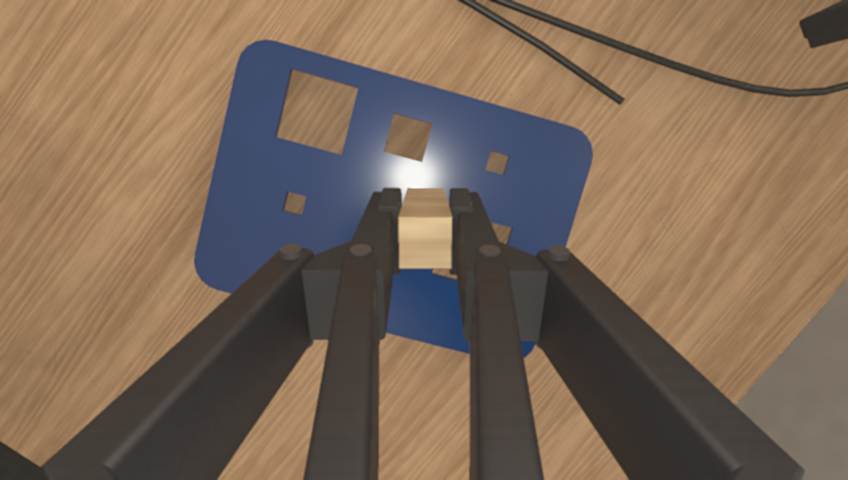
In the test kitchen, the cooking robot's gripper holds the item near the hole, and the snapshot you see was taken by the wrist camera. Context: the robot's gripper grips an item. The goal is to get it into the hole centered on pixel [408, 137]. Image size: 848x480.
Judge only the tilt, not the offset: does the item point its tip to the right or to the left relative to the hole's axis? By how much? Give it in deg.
1.5° right
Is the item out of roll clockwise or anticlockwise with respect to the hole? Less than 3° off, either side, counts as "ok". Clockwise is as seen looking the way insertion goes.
Anticlockwise
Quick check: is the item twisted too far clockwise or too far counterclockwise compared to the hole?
counterclockwise
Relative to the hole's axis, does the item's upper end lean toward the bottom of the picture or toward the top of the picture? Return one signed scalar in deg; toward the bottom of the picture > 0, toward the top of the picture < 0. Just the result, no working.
6.3
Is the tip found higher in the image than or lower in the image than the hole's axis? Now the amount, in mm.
27.2 mm lower
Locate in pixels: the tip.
(425, 205)
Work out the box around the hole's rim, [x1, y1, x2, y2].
[383, 112, 432, 162]
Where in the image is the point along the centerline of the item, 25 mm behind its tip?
(425, 218)
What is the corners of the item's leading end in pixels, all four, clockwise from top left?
(407, 187), (443, 187), (443, 223), (407, 223)
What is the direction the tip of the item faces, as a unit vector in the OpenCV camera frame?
[0.00, -0.23, 0.97]
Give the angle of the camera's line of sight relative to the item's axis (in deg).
9.8
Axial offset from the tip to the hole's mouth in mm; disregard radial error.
Hard to tell when looking along the axis: about 4 to 24 mm. A look from the side would settle it.
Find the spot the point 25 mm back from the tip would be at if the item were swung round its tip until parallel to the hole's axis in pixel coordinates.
(427, 210)
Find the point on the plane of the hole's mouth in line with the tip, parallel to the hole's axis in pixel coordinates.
(424, 204)
